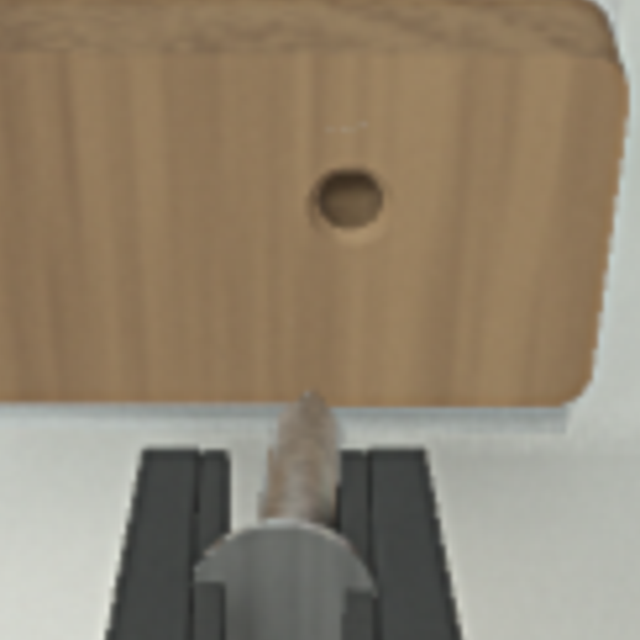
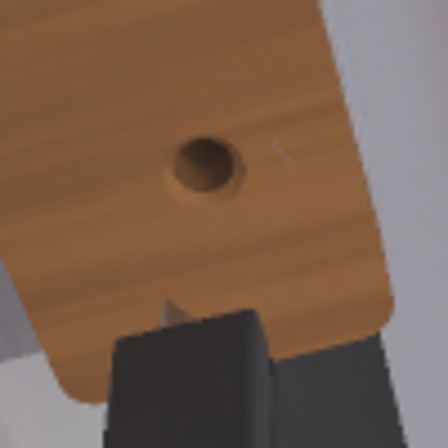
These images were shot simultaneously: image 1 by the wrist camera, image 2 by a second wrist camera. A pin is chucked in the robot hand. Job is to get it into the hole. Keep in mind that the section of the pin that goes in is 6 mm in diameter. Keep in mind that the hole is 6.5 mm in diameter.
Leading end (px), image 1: (312, 393)
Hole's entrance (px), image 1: (350, 206)
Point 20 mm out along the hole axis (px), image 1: (354, 318)
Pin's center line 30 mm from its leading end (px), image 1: (291, 554)
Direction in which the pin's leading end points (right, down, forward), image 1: [0.07, -0.49, 0.87]
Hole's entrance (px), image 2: (203, 172)
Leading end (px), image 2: (167, 304)
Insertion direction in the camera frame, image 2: [-0.04, -0.67, 0.74]
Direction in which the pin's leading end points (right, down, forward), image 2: [-0.22, -0.57, 0.79]
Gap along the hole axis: 27.1 mm
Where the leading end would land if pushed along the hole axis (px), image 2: (163, 150)
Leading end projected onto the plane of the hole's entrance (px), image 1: (312, 235)
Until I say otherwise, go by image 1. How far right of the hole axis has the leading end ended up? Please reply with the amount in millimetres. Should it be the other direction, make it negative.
-3.8
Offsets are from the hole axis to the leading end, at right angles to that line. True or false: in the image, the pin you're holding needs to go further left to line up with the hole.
False
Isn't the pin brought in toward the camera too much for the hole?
No
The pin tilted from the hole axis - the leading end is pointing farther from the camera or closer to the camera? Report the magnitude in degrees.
Farther, 12 deg
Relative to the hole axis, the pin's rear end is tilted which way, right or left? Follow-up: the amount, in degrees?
Left, 3 deg
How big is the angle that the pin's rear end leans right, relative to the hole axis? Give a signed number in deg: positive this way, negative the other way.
-3
